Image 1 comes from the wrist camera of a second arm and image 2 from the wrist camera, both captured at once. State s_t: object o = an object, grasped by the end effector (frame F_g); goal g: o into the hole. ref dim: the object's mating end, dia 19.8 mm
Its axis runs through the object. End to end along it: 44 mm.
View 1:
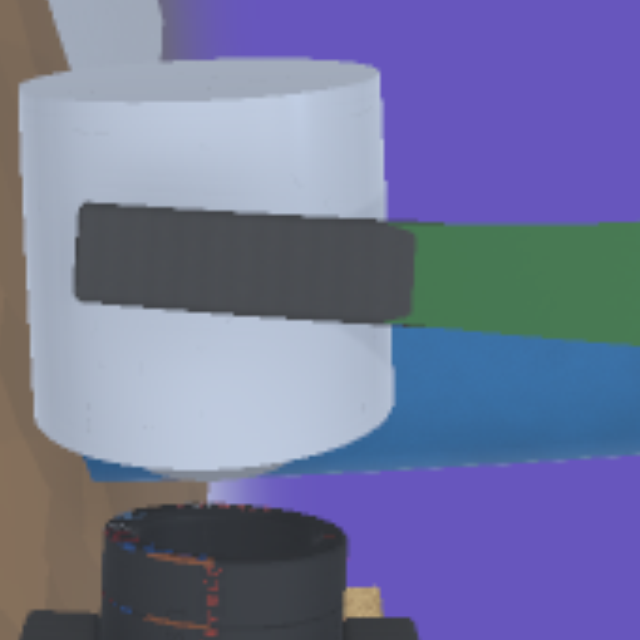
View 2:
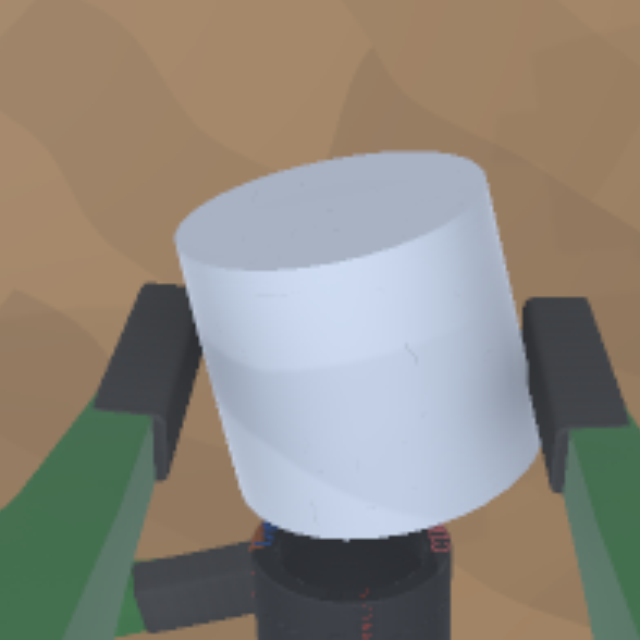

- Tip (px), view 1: (216, 450)
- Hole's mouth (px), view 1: (226, 530)
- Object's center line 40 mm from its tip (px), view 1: (200, 115)
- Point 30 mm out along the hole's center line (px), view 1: (237, 270)
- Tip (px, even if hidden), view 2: (398, 487)
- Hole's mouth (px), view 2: (350, 543)
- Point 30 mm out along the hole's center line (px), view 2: (346, 367)
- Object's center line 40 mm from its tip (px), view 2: (336, 235)
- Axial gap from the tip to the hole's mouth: 8 mm
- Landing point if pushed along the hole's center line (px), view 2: (399, 530)
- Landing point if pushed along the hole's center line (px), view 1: (213, 515)
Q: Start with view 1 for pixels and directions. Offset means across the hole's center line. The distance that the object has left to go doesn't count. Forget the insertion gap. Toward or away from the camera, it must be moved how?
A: Toward the camera
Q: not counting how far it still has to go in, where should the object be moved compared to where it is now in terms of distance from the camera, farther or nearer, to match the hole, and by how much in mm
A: nearer, 7 mm
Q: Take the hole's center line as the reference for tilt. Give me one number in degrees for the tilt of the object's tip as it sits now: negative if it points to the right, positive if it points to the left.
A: -5°
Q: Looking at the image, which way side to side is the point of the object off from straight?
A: Right
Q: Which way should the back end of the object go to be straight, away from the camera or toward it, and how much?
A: Away from the camera, 10 degrees.
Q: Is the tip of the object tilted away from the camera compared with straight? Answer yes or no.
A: yes
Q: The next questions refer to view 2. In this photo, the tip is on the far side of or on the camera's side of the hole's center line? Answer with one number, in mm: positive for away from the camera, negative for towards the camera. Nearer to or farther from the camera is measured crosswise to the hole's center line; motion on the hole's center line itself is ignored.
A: 3
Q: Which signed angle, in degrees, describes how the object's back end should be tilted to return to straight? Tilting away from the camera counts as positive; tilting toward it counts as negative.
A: -3°
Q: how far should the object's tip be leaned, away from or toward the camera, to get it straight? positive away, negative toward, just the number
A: +3°
